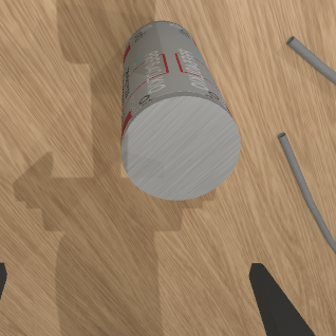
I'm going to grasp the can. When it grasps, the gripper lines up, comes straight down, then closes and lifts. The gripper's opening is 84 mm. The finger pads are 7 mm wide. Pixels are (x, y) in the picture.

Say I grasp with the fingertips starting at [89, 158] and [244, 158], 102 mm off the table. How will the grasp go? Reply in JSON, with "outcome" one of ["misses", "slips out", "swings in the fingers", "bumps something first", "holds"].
{"outcome": "slips out"}
